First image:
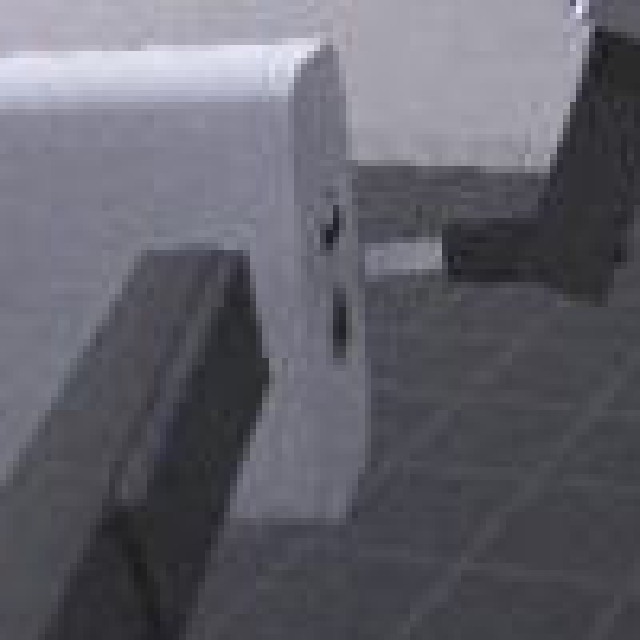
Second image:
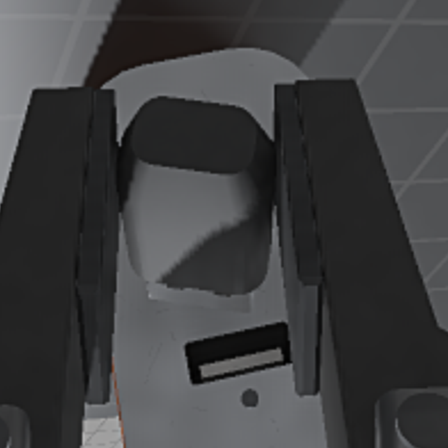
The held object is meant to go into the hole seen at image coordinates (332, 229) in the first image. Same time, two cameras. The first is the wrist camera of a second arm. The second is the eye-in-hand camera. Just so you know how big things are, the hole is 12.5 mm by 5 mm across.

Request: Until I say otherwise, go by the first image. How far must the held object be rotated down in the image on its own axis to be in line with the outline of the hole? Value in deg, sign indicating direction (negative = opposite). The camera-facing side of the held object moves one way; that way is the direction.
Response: 21
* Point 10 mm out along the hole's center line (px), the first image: (399, 225)
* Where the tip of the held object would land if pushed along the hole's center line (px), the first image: (339, 264)

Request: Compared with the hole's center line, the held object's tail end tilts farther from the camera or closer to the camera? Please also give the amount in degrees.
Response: 1° closer

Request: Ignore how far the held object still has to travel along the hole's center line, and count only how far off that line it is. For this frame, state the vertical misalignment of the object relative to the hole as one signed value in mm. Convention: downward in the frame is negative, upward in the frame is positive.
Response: -5.3 mm

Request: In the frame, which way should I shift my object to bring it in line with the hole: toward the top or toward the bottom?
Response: top
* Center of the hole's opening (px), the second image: (239, 352)
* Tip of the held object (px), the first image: (371, 262)
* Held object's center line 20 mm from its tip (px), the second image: (198, 218)
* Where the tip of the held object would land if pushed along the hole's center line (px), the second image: (203, 304)
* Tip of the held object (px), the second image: (202, 287)

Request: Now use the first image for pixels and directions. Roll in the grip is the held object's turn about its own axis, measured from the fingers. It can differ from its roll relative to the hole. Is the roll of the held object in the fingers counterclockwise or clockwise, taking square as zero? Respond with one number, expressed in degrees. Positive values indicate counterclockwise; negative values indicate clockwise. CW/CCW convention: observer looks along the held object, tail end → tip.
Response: -11
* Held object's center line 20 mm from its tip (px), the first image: (503, 250)
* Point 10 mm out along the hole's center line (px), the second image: (239, 319)

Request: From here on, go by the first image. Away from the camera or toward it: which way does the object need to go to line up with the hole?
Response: toward
